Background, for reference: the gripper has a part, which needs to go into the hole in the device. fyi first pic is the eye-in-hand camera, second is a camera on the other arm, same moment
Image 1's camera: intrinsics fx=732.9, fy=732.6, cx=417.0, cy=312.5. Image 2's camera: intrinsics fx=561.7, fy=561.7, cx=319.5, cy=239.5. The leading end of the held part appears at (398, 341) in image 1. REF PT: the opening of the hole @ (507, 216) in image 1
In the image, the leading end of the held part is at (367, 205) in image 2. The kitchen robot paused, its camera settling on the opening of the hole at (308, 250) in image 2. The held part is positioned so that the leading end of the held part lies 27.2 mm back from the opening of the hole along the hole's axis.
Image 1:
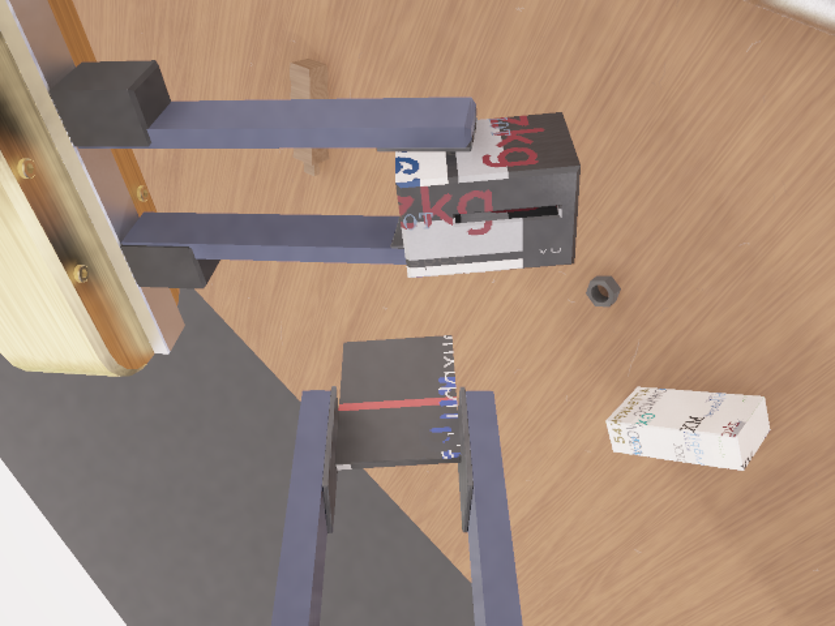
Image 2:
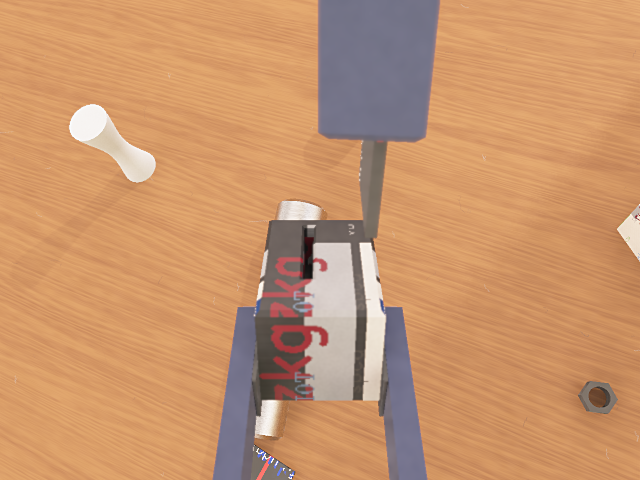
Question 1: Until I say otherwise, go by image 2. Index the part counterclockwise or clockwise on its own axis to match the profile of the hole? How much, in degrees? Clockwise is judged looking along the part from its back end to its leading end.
1° counterclockwise
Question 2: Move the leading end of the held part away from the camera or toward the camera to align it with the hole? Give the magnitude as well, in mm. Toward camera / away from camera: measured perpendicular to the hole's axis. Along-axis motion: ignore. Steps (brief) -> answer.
Image 2: leading end at (367, 205), hole at (308, 250)
Image 1: leading end at (398, 341), hole at (507, 216)
Let g be the gap along the axis, d the offset away from image 2's camera, and s the offset to the right in image 2
s ≈ 12.6 mm
In image 2 it looks 8.3 mm out along the axis: 0.84 g + 0.54 d - 0.03 s = 8.3
In image 1 it looks -28.5 mm across the axis (right is positive): 0.99 d - 0.16 s = -28.5
Solving: g = 27.5 mm, d = -26.8 mm
=> 26.8 mm away
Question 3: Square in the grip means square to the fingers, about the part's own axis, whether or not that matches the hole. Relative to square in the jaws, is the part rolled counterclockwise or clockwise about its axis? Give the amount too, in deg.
6° counterclockwise
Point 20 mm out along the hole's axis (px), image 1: (516, 269)
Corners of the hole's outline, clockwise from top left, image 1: (454, 215), (559, 206), (559, 216), (455, 225)
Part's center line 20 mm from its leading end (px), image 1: (398, 413)
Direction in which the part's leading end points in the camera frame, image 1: [-0.02, -0.70, 0.71]
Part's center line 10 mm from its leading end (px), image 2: (371, 156)
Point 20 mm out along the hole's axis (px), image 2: (307, 178)
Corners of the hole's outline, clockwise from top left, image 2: (304, 226), (313, 226), (313, 278), (301, 278)
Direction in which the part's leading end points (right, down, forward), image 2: [-0.04, 0.85, 0.52]
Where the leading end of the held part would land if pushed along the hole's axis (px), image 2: (361, 318)
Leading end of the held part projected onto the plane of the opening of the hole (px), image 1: (398, 264)
